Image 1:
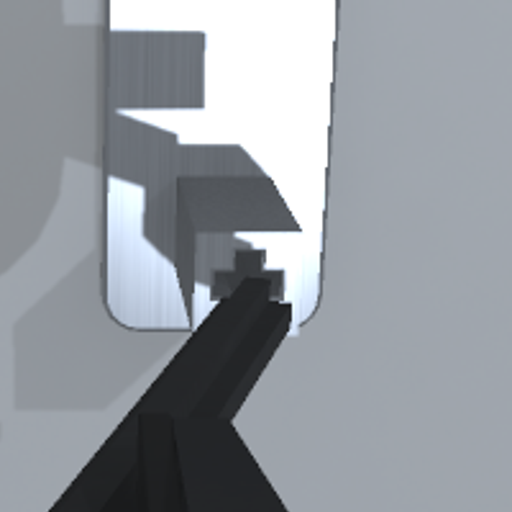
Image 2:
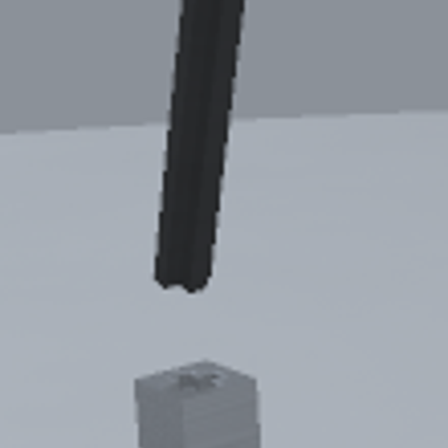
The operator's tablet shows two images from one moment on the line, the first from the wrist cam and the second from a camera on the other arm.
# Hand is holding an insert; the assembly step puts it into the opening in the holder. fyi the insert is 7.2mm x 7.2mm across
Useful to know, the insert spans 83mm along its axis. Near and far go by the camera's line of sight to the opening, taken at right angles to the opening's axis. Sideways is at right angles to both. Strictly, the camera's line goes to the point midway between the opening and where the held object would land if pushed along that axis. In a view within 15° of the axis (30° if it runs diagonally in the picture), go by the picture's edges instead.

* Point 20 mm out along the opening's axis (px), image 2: (184,232)
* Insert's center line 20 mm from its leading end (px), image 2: (197,139)
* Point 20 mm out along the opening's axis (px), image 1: (270,341)
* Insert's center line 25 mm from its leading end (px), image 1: (202,387)
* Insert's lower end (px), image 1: (257,311)
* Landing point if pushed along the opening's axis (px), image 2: (189,382)
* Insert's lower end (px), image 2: (182,280)
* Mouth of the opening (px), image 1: (247,285)

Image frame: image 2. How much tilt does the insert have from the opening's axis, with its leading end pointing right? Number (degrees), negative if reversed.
-9

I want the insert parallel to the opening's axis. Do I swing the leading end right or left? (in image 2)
Right
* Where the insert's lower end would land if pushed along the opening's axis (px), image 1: (242,274)
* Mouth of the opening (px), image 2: (194,379)
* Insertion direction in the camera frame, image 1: [0.00, -0.35, 0.94]

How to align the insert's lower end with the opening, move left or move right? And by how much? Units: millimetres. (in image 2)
0.7 mm right

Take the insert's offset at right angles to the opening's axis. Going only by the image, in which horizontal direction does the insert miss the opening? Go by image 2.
Leftward

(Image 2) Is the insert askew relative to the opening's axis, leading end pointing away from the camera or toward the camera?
Away

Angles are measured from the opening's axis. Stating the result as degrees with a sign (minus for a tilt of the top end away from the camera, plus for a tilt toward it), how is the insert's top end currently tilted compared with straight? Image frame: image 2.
+16°

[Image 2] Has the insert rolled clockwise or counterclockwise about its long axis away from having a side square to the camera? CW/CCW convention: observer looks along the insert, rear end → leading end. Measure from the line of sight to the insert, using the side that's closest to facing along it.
Counterclockwise

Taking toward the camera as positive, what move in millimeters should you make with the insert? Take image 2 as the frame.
-1.2 mm
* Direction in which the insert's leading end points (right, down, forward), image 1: [0.31, -0.32, 0.89]

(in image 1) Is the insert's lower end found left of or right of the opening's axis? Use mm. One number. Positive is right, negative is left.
-0.1

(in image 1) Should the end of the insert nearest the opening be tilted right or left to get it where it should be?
left
